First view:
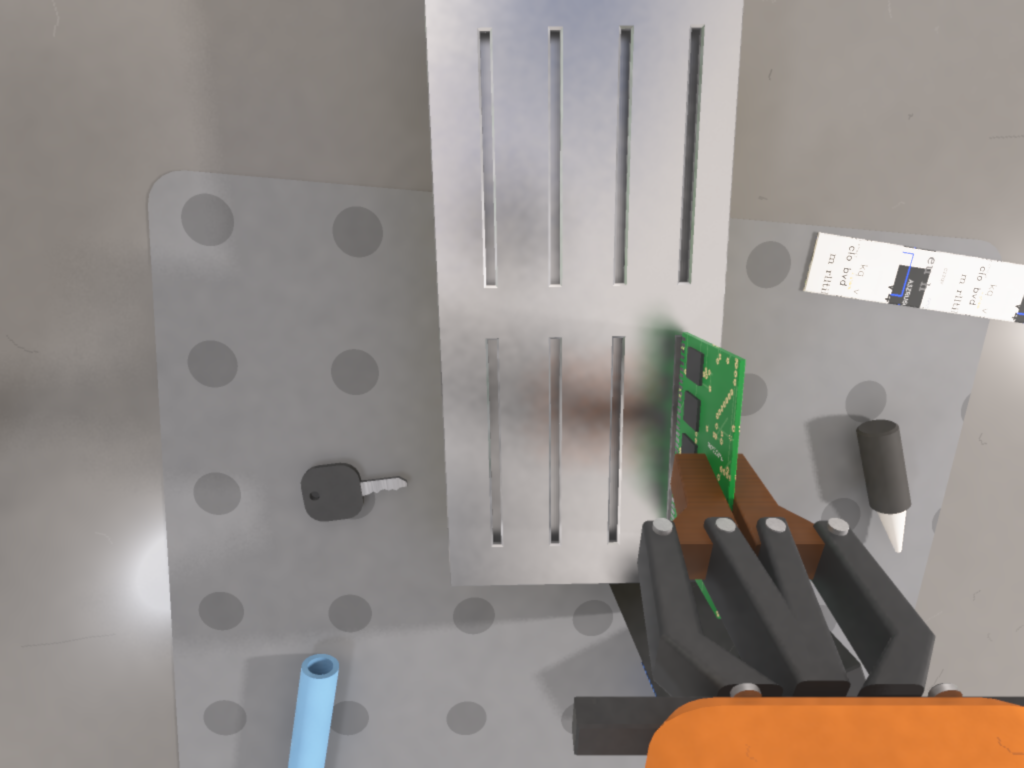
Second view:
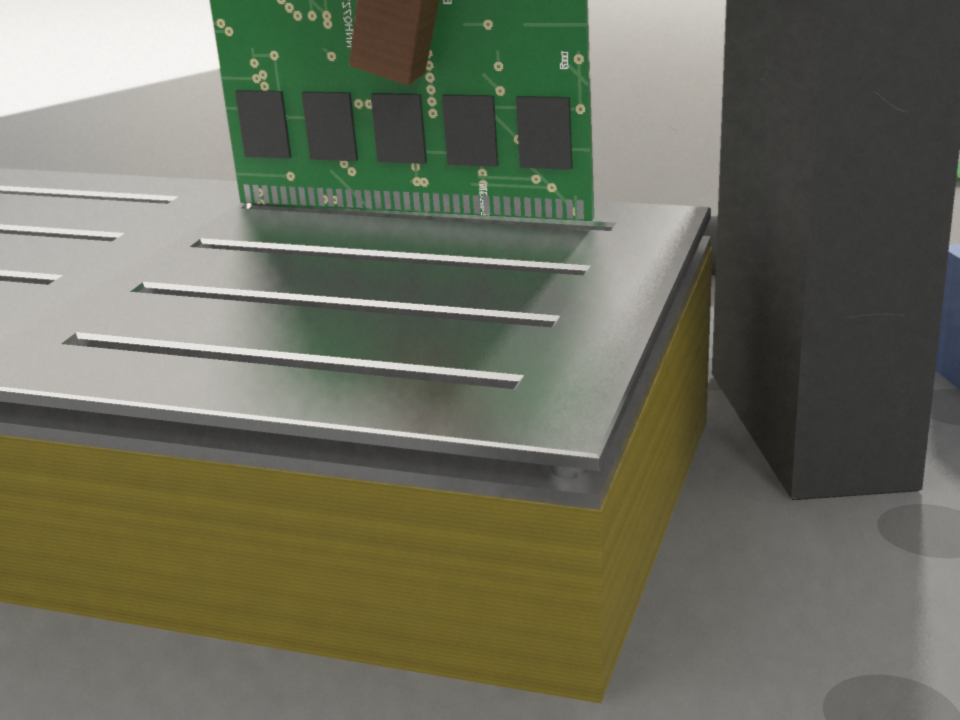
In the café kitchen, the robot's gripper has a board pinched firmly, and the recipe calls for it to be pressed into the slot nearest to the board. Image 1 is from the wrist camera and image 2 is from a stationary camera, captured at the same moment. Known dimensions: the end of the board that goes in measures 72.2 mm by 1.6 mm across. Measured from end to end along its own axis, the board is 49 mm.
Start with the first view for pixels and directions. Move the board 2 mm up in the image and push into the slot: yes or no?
No. That move goes the wrong way. Move the board 2 mm down in the image. Then push it straight in.
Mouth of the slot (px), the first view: [676, 443]
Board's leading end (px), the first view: [677, 437]
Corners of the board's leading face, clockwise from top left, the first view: [681, 336], [686, 336], [674, 531], [669, 531]
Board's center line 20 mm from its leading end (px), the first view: [696, 457]
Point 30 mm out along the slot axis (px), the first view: [703, 478]
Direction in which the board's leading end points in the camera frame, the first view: [-0.02, -0.22, 0.97]
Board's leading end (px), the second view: [409, 210]
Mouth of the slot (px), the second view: [421, 215]
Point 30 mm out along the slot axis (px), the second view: [408, 58]
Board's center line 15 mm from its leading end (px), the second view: [402, 134]
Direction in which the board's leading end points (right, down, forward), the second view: [0.06, 0.90, 0.44]
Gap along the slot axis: 1 mm
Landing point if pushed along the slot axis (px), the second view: [410, 214]
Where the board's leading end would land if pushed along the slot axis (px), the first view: [677, 437]
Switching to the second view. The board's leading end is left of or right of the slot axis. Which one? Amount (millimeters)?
2 mm left
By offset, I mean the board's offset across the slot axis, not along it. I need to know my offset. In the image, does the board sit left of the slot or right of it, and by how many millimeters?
Left of it, 2 mm
